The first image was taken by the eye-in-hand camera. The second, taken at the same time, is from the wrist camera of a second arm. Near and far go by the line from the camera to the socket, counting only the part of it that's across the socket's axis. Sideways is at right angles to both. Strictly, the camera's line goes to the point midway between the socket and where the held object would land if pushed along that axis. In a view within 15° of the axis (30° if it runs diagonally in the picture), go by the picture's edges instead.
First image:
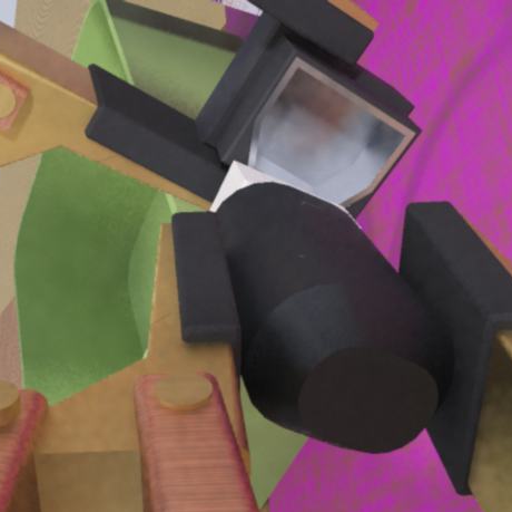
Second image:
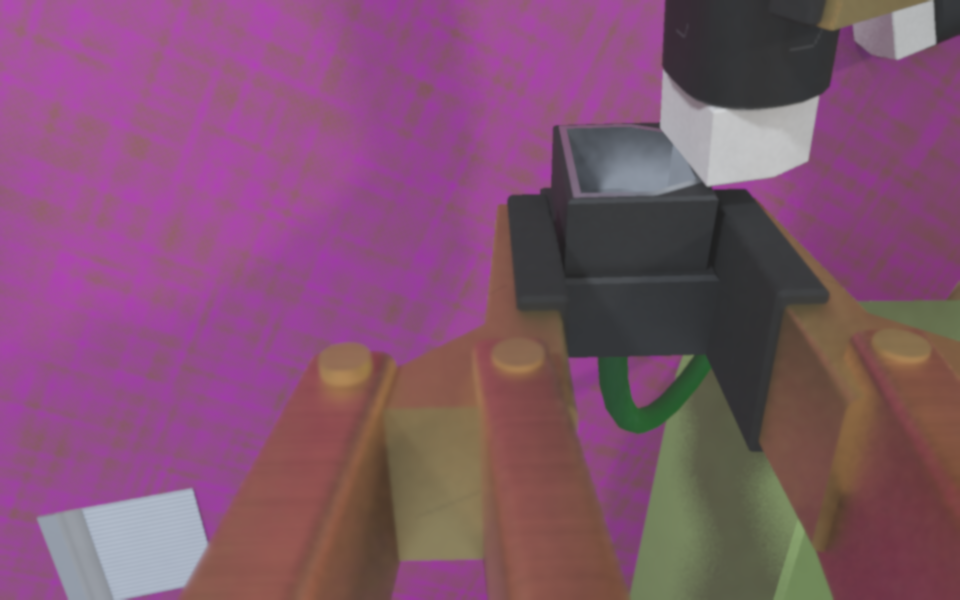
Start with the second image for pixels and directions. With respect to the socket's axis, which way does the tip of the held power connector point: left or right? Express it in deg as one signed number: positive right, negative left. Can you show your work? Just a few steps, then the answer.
Tip at (733, 149)
10 mm back along its center line: (741, 73)
If it were straight, that would be at (747, 74)
The difference has a component of 5.5 px left
At about 8.53 px/mm, that's 5.5 / 8.53 = 0.6 mm
Its tail end leans asin(0.6 / 10) = 3° that way, so its tip points right
Answer: 3
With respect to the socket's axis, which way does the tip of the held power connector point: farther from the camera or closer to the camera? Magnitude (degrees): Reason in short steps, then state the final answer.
If it were straight, the held power connector would be seen about 65° from end-on
It's seen about 65° from end-on
Its tail end leans 65 - 65 = 0°
Answer: 0°
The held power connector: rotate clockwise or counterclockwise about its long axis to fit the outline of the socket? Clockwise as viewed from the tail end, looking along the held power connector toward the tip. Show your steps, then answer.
Across its tip, its midline runs from (681, 156) to (785, 142)
Matched to the socket, that would run from (680, 153) to (787, 144)
So it's rolled about 7° counterclockwise
Answer: clockwise
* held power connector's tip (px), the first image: (267, 225)
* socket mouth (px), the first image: (321, 146)
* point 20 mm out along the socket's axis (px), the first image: (354, 196)
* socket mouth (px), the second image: (628, 157)
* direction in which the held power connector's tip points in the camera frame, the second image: [0.09, 0.81, 0.58]
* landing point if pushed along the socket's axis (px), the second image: (732, 154)
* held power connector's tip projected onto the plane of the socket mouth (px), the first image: (266, 223)
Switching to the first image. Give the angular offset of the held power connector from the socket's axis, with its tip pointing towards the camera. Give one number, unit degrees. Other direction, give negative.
-1
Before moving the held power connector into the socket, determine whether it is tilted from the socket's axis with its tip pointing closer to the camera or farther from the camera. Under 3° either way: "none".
none
